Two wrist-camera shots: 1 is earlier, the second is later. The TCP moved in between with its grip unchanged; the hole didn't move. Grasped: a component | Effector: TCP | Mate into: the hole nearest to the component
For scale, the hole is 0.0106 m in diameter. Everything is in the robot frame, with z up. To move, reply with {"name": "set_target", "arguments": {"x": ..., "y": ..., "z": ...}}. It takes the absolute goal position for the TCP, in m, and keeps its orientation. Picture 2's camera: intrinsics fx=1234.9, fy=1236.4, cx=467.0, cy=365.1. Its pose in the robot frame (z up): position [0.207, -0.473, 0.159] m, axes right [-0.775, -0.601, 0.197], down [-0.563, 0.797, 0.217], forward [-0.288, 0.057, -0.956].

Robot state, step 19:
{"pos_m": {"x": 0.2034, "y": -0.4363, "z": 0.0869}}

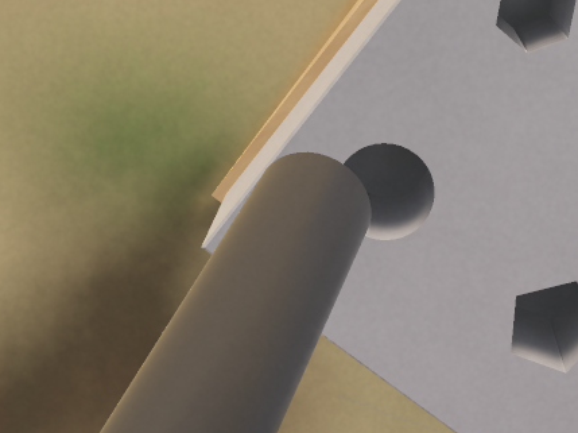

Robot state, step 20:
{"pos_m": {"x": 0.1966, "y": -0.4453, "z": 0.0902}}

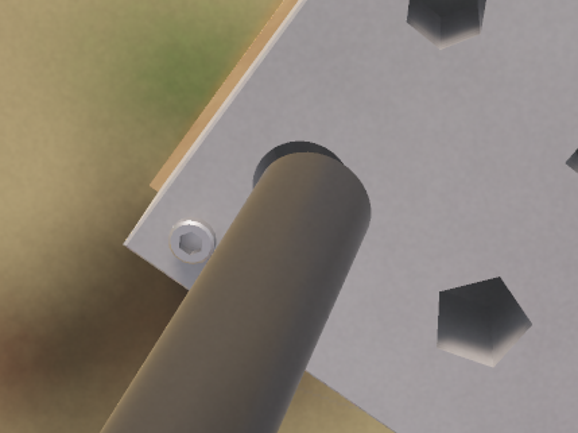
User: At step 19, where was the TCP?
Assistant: {"x": 0.2034, "y": -0.4363, "z": 0.0869}
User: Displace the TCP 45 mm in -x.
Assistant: {"name": "set_target", "arguments": {"x": 0.1516, "y": -0.4453, "z": 0.0902}}
